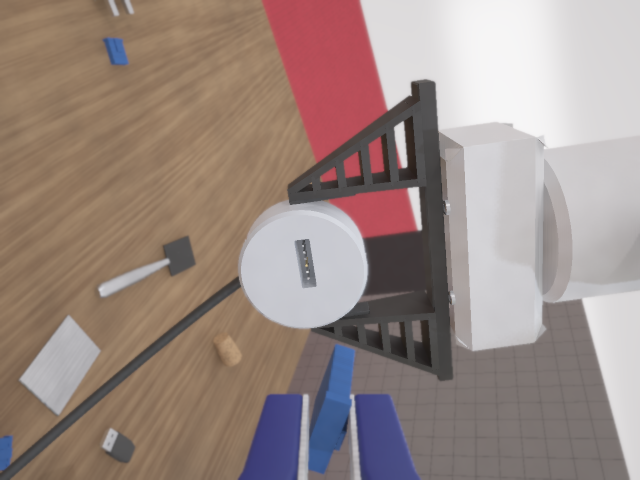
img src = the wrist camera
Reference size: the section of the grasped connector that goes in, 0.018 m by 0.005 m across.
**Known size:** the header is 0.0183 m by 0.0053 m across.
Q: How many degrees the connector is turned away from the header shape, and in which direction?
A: 25° clockwise
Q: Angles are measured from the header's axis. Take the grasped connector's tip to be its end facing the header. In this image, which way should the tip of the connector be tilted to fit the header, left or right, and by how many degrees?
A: Left, 6 degrees
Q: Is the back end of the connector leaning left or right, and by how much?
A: Left, 6°
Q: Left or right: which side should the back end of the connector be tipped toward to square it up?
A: Right
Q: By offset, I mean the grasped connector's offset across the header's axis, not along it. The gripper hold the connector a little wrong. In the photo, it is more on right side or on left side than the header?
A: Right side
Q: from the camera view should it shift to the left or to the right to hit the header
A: to the left
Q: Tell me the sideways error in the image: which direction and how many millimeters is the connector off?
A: Right, 9.4 mm
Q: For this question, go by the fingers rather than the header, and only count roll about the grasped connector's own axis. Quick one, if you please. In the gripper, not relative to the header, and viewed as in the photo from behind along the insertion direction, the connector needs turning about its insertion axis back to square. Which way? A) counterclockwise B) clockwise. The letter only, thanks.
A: A
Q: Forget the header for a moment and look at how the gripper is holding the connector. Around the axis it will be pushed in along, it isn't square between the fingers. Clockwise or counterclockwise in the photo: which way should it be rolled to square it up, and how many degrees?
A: counterclockwise, 17 degrees
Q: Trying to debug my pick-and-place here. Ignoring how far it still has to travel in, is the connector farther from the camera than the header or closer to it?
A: Farther
